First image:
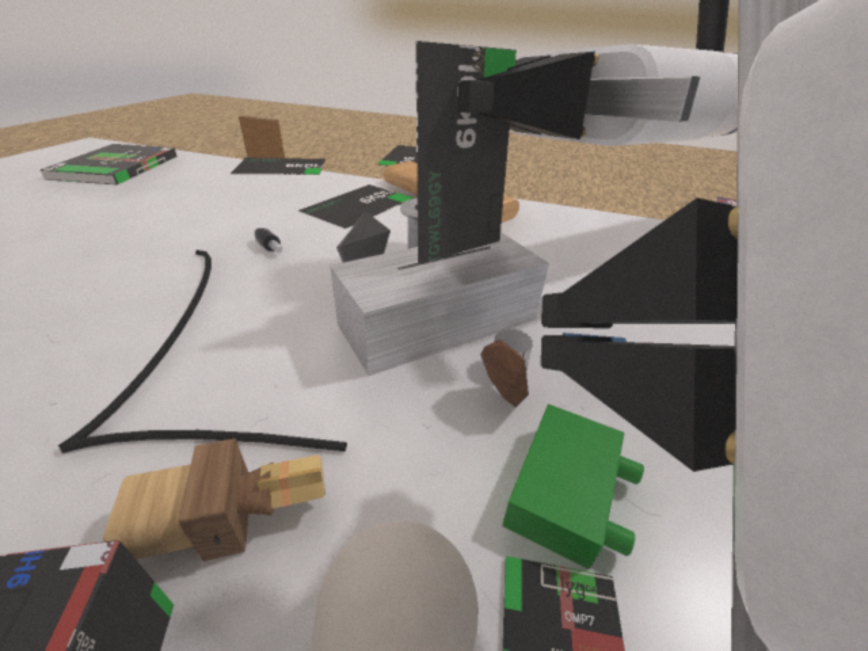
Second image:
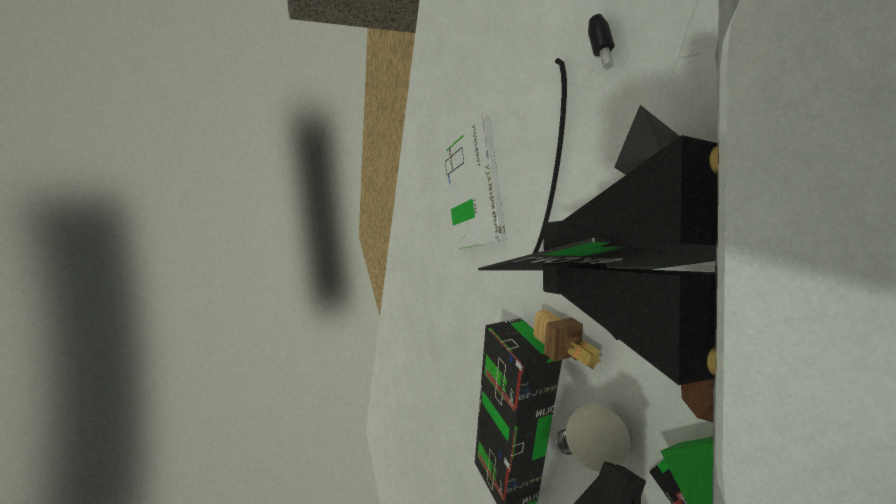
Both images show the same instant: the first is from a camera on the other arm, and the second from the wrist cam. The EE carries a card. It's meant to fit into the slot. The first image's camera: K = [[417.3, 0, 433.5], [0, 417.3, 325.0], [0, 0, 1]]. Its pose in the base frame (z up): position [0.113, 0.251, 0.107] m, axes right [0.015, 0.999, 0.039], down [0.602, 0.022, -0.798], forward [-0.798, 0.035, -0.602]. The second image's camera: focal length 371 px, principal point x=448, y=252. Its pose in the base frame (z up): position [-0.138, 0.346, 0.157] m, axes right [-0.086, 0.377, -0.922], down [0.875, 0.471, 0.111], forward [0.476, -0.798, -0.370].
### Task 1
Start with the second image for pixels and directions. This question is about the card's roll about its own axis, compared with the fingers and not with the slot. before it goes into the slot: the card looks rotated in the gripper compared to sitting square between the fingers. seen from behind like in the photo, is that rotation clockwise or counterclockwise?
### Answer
counterclockwise
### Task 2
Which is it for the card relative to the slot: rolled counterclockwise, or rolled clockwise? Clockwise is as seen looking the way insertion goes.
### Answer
counterclockwise
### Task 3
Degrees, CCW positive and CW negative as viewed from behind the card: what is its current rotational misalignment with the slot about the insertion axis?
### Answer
9.4°
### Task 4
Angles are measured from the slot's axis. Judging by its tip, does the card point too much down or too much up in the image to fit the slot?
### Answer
down
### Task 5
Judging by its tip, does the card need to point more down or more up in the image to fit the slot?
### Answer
up
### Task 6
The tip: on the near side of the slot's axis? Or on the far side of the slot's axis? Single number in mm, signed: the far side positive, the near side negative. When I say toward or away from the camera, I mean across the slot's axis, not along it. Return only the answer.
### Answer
-5
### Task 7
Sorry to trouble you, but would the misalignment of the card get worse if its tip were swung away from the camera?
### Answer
Yes
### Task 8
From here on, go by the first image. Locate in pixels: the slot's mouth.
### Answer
x=447, y=257
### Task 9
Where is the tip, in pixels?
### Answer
x=461, y=251
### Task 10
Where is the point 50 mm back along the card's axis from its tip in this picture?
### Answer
x=466, y=143
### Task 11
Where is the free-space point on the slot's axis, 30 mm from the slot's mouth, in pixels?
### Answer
x=451, y=199
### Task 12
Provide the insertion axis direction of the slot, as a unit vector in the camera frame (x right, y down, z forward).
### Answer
[-0.04, 0.80, 0.60]
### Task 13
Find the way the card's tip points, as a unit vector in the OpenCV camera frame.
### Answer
[-0.01, 0.87, 0.49]
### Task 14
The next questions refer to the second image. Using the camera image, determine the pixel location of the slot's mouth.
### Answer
x=699, y=248
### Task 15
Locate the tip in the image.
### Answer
x=707, y=261
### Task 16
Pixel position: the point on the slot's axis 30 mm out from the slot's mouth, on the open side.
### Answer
x=645, y=257
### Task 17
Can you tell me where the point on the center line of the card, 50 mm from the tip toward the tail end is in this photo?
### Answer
x=612, y=259
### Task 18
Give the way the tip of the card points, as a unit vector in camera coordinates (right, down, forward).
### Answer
[0.91, 0.02, 0.41]
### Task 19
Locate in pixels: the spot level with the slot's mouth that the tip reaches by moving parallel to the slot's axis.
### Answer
x=713, y=259
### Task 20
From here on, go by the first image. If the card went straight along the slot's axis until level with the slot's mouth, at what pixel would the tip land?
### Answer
x=461, y=258
